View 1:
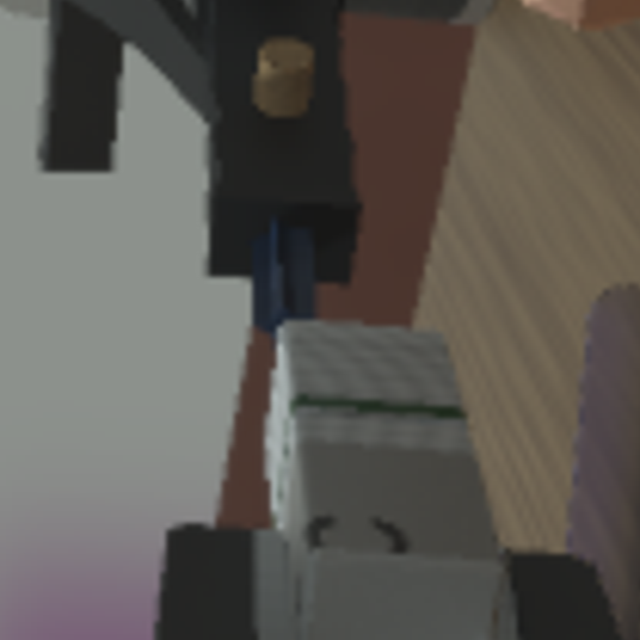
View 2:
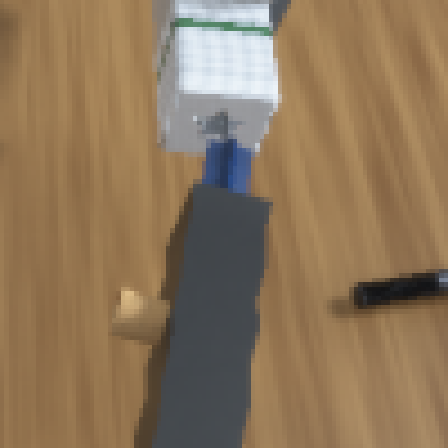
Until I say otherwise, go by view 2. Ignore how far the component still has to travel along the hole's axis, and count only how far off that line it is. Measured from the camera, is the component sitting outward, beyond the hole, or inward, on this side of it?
Inward
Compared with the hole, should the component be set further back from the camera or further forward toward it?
Further back
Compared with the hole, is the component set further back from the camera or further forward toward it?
Further forward
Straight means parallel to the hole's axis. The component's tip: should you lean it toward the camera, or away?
toward
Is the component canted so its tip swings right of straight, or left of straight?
Right
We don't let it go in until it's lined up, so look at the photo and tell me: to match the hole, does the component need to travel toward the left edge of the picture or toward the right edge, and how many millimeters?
Toward the left edge, 0.9 mm
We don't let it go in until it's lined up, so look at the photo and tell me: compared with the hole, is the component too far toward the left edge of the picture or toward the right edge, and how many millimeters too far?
Toward the right edge, 0.9 mm
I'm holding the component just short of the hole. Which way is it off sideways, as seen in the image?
Right.
